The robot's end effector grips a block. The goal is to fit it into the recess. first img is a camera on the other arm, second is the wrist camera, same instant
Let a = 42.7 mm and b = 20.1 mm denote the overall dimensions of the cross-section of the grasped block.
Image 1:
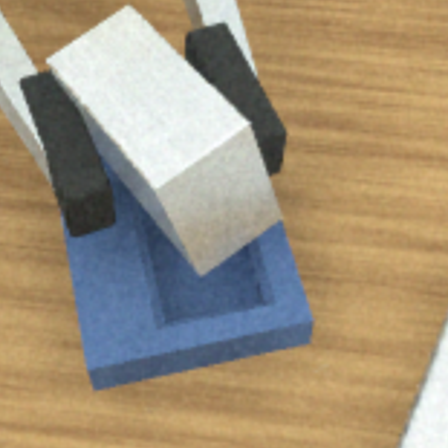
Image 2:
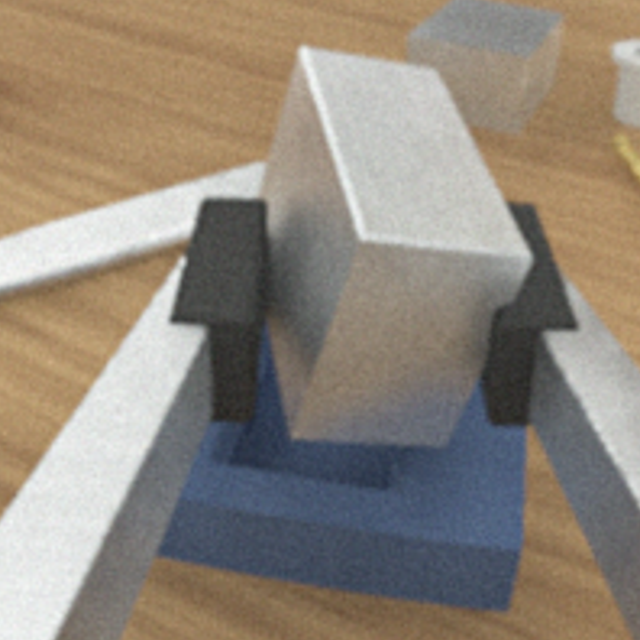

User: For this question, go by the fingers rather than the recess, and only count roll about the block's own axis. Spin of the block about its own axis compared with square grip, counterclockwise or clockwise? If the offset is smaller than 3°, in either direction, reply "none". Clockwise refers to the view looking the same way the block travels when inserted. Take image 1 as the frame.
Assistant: counterclockwise
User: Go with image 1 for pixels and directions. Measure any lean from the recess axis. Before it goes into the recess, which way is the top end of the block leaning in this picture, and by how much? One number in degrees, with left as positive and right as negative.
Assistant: 13.2°
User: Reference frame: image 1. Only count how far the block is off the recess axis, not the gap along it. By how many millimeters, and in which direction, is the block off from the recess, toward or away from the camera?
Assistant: 3 mm away from the camera
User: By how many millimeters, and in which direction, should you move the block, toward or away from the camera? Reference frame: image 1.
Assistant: 3 mm toward the camera
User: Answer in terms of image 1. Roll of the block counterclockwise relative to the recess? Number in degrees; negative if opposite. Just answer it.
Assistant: +20.9
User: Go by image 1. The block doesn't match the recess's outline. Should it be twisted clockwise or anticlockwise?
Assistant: clockwise
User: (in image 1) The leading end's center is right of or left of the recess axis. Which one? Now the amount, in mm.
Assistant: 1 mm left
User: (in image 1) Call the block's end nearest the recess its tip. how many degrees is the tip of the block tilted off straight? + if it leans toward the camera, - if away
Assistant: +2.4°
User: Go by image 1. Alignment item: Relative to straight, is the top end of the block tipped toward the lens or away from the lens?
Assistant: The top end is tipped 2.4° away from the lens.
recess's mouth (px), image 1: (192, 220)
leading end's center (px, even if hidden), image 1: (186, 184)
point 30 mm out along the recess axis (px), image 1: (185, 135)
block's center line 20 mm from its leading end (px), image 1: (157, 125)
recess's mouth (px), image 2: (335, 373)
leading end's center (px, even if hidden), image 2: (337, 330)
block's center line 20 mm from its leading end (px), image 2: (380, 212)
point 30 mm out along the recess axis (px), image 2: (350, 183)
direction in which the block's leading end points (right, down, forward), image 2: [-0.27, 0.86, 0.43]
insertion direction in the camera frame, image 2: [-0.07, 0.94, 0.34]
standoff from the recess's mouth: 9 mm
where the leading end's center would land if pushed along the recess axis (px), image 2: (333, 386)
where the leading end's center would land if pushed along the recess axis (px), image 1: (188, 208)
